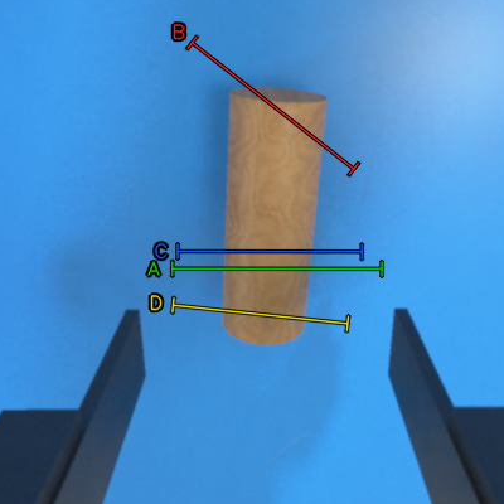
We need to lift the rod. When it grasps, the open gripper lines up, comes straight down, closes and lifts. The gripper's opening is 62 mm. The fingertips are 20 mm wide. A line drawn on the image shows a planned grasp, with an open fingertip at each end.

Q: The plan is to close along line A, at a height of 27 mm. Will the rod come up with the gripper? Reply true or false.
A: false
